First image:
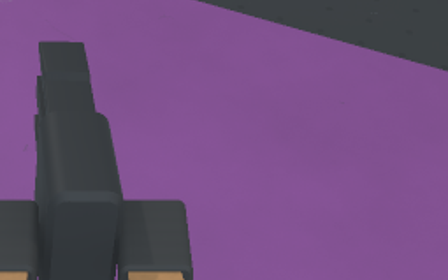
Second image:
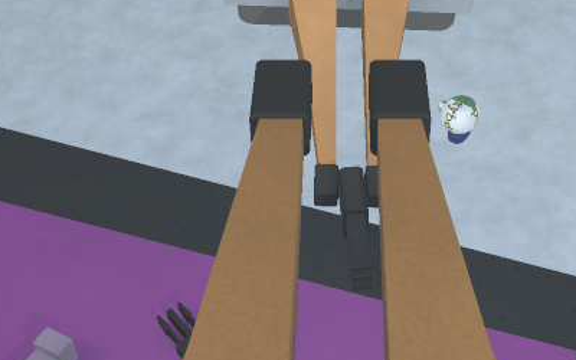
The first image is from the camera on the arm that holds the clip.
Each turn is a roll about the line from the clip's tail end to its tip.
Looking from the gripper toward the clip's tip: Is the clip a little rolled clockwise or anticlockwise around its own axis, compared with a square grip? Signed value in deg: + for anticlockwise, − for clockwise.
-4.6
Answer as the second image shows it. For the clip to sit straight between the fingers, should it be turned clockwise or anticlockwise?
Clockwise
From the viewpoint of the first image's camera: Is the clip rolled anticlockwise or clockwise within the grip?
Clockwise
